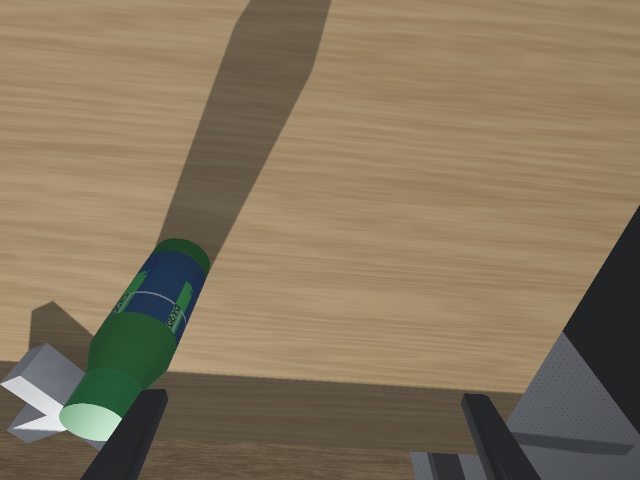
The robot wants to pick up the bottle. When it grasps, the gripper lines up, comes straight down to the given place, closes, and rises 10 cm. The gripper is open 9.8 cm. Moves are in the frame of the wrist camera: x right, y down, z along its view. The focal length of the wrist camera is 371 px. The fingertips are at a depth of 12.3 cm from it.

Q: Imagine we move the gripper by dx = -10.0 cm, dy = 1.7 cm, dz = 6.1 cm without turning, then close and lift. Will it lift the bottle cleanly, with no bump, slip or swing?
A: Yes

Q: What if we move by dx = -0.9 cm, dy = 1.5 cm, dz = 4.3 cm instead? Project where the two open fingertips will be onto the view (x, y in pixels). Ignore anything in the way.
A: [185, 387] and [404, 391]

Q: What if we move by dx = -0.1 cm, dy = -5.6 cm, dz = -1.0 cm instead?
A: [150, 225] and [470, 230]

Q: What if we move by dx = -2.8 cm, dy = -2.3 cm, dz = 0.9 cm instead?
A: [99, 317] and [374, 321]
